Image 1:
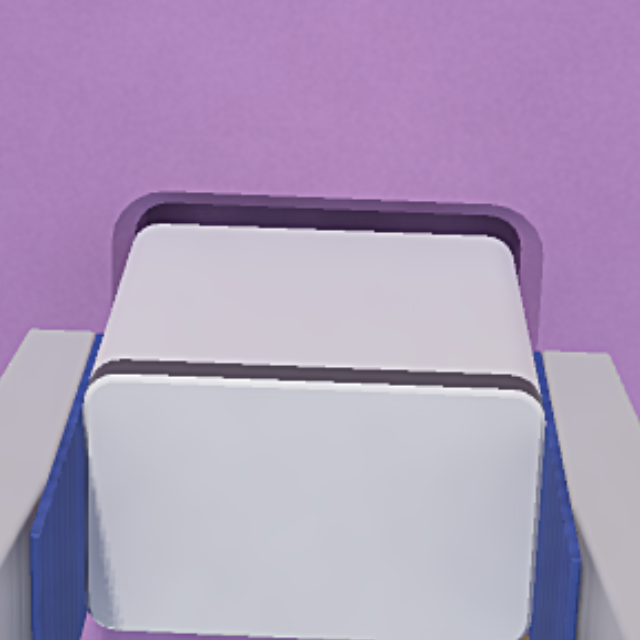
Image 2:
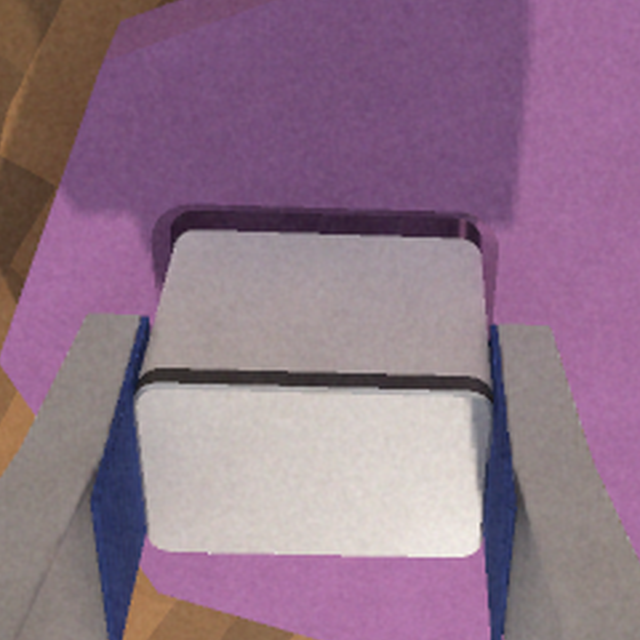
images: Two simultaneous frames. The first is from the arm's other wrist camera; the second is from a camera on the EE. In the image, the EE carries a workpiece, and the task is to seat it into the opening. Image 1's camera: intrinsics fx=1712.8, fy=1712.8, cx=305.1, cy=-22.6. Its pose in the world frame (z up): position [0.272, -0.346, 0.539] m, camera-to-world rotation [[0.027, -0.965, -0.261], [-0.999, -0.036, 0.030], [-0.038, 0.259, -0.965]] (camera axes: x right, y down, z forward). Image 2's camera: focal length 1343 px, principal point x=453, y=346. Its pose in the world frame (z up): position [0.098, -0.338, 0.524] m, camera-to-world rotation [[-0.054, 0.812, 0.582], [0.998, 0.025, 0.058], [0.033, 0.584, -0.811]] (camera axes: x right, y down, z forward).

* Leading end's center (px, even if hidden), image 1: x=319, y=339
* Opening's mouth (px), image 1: x=324, y=333
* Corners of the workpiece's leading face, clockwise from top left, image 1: x=137, y=225, x=510, y=239, x=497, y=450, x=136, y=435
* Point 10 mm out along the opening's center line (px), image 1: x=321, y=382
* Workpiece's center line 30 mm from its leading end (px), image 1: x=310, y=509
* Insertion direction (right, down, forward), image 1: [0.04, -0.26, 0.97]
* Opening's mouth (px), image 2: x=326, y=307
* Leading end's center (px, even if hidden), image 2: x=329, y=313
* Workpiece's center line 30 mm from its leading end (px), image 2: x=315, y=471
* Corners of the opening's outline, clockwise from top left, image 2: x=165, y=217, x=484, y=227, x=471, y=389, x=179, y=383
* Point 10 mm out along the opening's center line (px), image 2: x=322, y=354
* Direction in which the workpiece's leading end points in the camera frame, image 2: [-0.03, -0.58, 0.81]
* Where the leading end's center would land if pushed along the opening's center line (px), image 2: x=329, y=307
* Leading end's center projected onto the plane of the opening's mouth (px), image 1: x=320, y=333
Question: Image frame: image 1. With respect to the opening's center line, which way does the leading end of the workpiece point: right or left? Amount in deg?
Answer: 0°
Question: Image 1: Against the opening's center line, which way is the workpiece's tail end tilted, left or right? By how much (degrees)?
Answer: 0°
